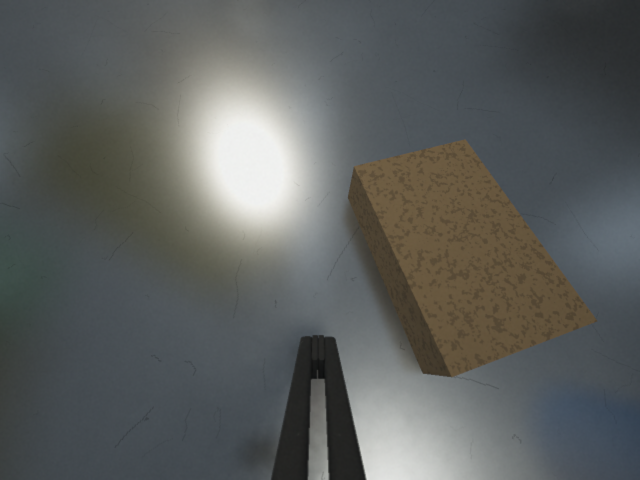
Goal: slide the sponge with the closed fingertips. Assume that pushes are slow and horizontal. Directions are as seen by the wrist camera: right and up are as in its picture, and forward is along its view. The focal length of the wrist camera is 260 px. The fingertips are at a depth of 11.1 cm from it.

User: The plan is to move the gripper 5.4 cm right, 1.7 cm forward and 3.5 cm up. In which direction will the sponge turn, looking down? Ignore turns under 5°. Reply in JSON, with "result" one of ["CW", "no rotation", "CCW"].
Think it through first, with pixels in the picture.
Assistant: The push goes from (317, 343) to (428, 259).
In the picture, it goes mostly right.
The center of mass is at (445, 246).
The push's line passes through the center of mass.
Pushing right, through the center of mass, slides it with almost no turn.
Answer: {"result": "no rotation"}
